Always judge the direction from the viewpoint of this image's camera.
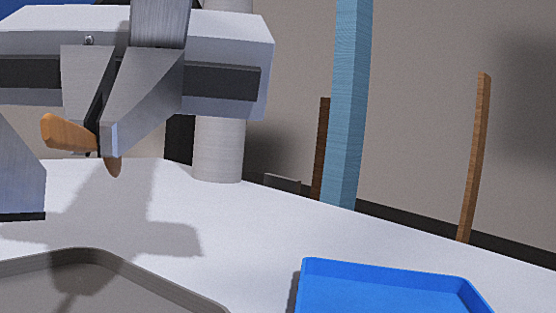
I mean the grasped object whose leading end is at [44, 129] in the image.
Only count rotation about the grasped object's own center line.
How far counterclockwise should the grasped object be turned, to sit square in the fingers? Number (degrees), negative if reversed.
-13
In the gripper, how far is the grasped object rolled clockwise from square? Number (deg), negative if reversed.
-13
